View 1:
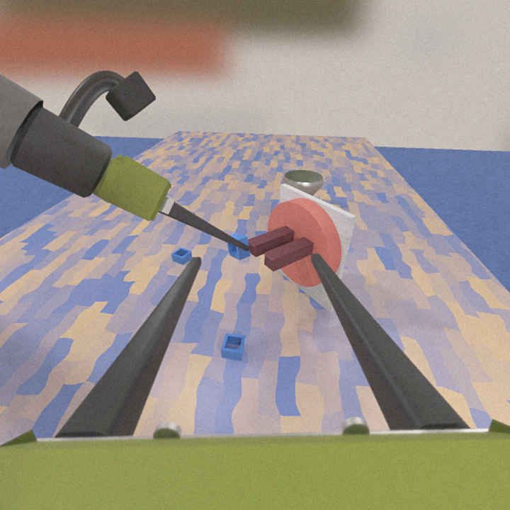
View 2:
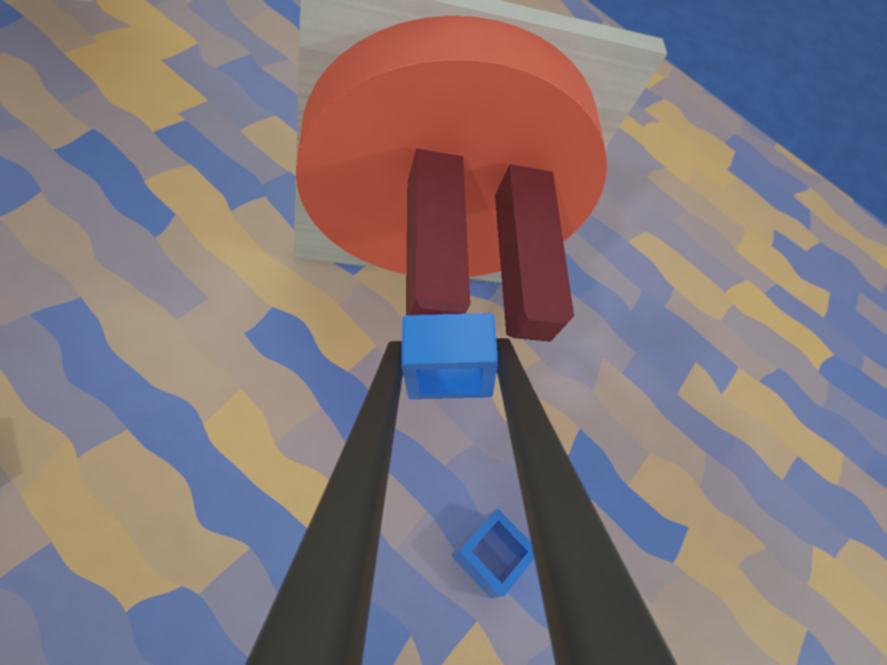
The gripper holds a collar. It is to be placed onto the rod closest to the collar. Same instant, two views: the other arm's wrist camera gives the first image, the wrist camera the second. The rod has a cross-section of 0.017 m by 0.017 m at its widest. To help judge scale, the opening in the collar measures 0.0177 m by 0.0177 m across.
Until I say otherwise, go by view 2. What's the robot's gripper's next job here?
Twist the collar 15° clockwise, as seen from its rear end. Move the collar 3.4 mm left and 10.7 mm away from the camera. Then slide it straight on.
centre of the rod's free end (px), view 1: (250, 248)
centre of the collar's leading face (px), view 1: (243, 244)
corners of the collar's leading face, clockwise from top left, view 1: (236, 232), (247, 236), (250, 256), (239, 251)
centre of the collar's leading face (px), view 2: (448, 335)
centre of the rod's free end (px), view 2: (437, 320)
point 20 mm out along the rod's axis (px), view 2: (438, 379)
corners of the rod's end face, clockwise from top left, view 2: (421, 308), (462, 312), (452, 332), (412, 328)
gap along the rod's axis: 10.9 mm
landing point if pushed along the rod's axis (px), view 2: (447, 302)
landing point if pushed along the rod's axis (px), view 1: (250, 241)
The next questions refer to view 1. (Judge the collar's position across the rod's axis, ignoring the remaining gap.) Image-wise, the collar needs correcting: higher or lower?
Lower
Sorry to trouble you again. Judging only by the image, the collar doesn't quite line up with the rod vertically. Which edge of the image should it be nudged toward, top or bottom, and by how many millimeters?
Bottom, 8.4 mm
